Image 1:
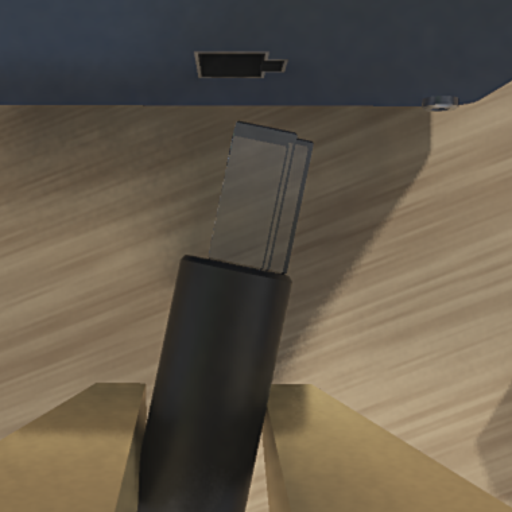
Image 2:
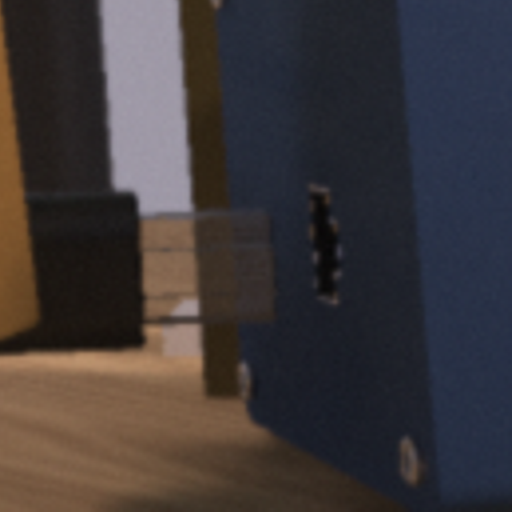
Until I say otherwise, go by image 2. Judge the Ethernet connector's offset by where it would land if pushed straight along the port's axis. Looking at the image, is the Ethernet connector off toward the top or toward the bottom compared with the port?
It's off toward the bottom of the image.
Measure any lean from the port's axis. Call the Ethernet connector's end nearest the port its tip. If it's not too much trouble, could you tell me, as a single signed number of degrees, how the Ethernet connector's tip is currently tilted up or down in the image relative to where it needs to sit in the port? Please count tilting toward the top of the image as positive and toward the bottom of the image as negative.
-2°
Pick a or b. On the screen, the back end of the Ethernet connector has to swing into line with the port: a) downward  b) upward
a
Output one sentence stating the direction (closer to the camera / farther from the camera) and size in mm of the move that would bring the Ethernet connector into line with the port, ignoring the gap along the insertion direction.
Move it 3.5 mm farther from the camera.
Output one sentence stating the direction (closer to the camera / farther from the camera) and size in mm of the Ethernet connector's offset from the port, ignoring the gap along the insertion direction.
The Ethernet connector is 3.5 mm closer to the camera.
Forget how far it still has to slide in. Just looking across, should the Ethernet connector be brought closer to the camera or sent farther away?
farther away
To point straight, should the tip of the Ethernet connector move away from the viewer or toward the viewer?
away
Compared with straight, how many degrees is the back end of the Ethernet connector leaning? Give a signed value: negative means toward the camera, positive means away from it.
+11°
